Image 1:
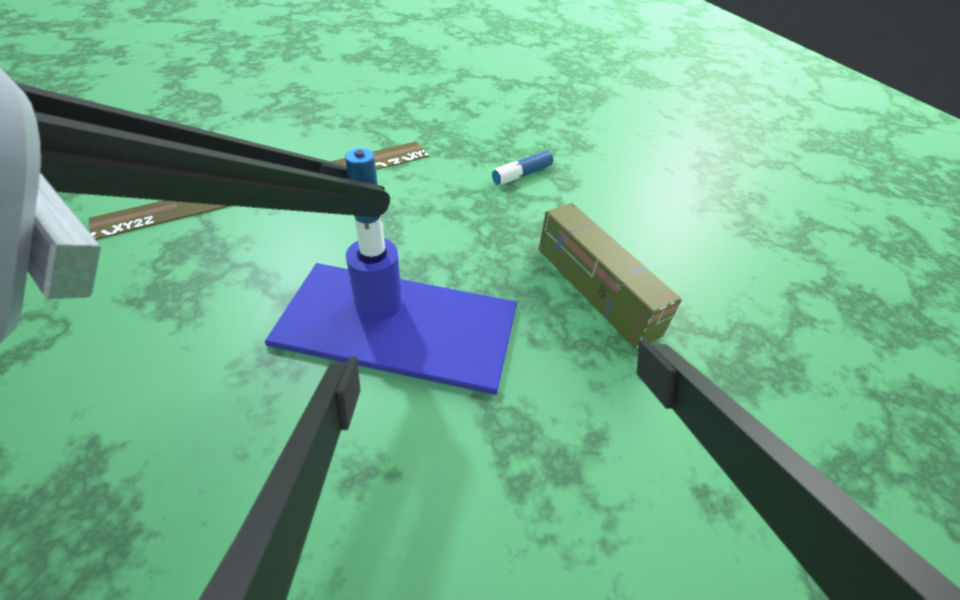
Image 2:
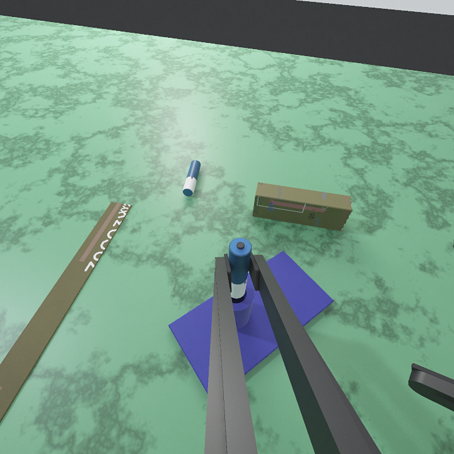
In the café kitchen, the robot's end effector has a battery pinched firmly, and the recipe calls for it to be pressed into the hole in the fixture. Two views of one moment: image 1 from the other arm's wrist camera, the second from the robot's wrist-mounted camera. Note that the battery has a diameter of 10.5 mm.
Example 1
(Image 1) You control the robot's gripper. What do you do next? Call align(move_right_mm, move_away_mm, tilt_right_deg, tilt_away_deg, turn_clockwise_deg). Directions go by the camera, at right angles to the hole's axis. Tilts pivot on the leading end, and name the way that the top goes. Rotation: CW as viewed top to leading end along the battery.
align(-0.4, 0.0, 0, 0, 0)
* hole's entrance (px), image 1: [371, 253]
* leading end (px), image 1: [372, 248]
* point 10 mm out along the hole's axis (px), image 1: [369, 235]
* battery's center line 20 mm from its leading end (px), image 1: [367, 209]
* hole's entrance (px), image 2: [235, 292]
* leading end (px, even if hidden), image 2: [236, 290]
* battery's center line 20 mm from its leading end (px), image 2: [237, 272]
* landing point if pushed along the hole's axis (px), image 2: [236, 292]
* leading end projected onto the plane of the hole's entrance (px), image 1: [372, 253]
